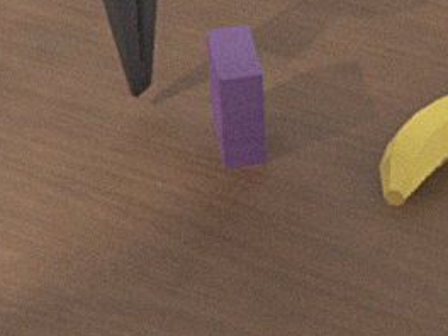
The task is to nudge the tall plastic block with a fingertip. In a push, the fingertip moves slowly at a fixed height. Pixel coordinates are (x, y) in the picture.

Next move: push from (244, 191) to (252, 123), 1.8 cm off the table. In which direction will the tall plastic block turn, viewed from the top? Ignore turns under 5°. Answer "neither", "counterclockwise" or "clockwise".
counterclockwise
